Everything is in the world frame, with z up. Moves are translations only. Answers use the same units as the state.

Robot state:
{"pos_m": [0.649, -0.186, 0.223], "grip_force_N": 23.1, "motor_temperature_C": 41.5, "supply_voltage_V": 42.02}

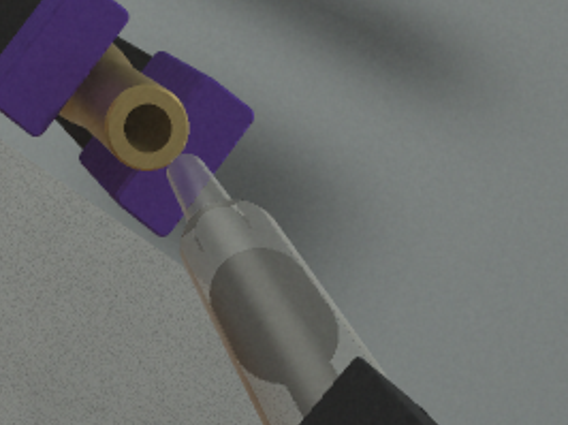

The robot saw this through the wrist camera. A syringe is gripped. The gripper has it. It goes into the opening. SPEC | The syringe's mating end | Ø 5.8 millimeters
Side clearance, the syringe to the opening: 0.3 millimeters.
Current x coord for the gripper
0.649 m
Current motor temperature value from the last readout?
41.5 C
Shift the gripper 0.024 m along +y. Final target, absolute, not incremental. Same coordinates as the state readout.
[0.649, -0.162, 0.223]
